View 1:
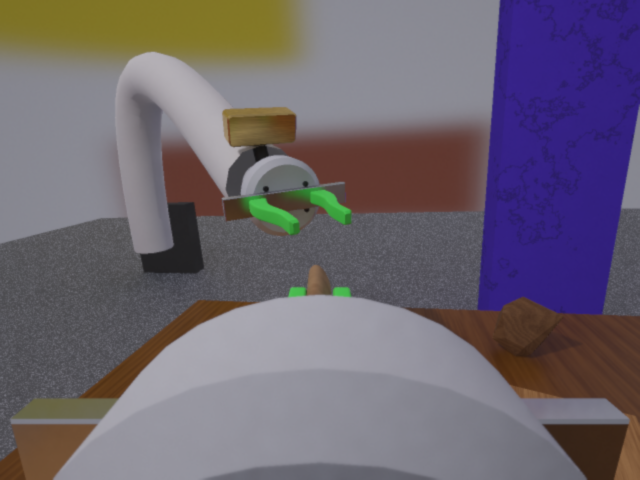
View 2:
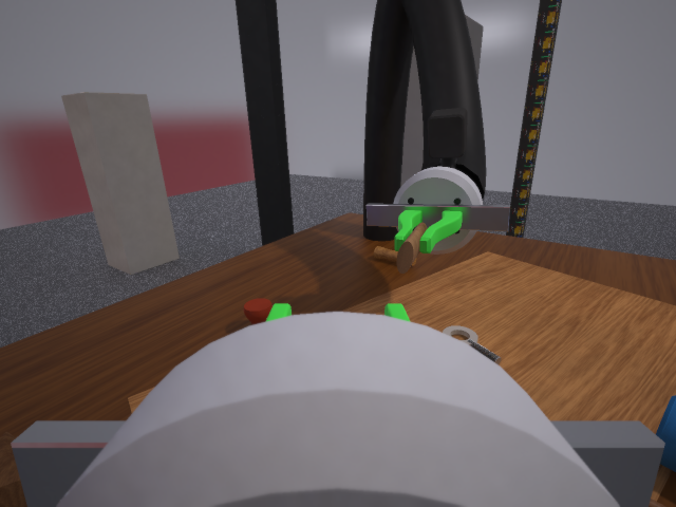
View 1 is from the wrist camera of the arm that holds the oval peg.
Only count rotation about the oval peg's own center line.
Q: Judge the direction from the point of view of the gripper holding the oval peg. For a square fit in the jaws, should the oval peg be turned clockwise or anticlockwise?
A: Clockwise
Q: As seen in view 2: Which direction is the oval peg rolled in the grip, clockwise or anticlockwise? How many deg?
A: 12.5° clockwise
